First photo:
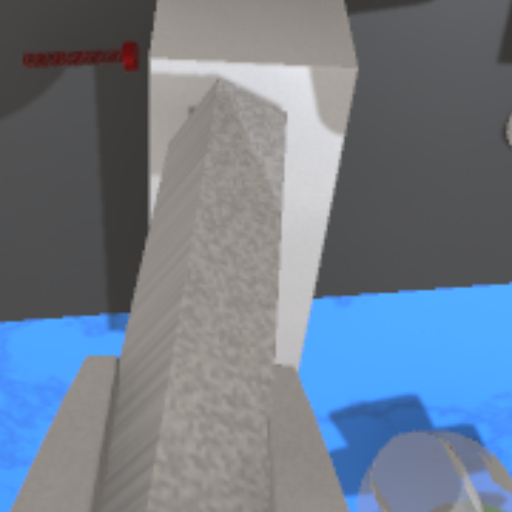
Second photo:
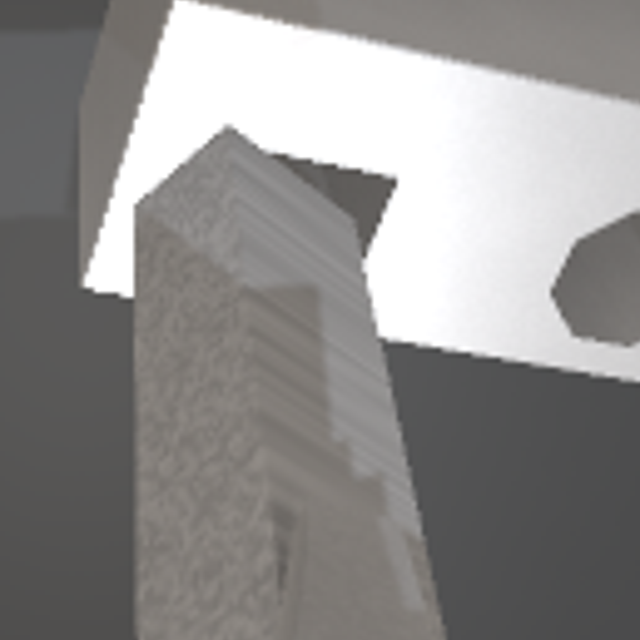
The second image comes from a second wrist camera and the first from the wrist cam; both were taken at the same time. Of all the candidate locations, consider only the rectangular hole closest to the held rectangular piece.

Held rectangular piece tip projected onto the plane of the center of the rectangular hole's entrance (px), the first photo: (226, 124)
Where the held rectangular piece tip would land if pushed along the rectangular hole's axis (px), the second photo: (244, 206)
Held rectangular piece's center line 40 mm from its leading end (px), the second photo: (278, 499)
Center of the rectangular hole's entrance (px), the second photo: (294, 215)
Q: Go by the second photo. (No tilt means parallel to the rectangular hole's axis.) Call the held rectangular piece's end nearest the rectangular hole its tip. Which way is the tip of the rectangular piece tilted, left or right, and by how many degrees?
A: Right, 3 degrees
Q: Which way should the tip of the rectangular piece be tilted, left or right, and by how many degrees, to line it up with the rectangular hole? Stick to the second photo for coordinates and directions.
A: Left, 3 degrees
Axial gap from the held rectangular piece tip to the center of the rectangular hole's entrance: 1.1 mm
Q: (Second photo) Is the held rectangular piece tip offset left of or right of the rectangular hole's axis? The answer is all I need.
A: Left
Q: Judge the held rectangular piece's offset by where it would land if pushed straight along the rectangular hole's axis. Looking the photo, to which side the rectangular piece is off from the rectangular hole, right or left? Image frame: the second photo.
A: Left
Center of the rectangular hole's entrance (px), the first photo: (225, 147)
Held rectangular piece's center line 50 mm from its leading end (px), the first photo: (193, 356)
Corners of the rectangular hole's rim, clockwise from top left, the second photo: (228, 142), (399, 177), (355, 282), (190, 252)
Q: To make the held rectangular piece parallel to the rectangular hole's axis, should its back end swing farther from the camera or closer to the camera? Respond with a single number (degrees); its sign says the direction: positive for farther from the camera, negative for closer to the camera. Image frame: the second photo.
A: -4
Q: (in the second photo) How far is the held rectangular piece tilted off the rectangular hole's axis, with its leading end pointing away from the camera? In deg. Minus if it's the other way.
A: -4
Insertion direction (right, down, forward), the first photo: [0.04, -0.60, 0.80]
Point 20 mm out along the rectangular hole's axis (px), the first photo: (224, 223)
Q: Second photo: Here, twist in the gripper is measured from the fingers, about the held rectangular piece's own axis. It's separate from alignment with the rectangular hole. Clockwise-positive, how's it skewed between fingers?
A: +27°
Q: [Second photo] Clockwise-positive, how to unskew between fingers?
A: -27°
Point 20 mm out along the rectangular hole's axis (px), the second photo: (322, 327)
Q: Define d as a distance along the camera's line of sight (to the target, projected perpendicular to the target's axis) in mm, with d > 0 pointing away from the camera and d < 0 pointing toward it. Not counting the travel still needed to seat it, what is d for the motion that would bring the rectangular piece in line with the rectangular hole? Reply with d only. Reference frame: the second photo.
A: 2.7
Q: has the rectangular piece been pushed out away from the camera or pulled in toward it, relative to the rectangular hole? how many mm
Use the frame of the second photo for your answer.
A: pulled in toward the camera, 2.7 mm
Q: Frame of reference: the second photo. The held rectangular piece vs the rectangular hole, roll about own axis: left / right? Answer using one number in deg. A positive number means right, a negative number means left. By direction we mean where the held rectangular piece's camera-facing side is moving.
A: 27
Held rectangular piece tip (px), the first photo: (226, 128)
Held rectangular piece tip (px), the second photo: (245, 211)
